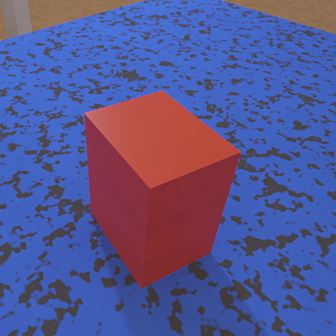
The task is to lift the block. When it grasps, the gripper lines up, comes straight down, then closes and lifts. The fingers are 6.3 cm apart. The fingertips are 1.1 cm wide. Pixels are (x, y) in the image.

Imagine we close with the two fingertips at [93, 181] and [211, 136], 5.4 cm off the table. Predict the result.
It's held firmly, and lifts cleanly.
